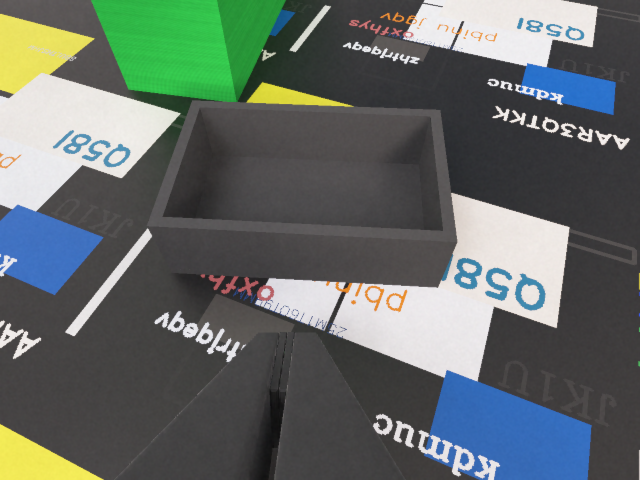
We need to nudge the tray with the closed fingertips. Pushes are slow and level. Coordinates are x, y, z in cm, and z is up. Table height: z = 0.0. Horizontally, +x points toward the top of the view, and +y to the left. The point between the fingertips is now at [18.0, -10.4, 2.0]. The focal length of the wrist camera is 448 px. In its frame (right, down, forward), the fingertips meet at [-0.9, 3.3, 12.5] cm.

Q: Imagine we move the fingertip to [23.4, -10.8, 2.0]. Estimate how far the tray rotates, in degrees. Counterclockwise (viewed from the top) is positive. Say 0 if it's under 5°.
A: 0
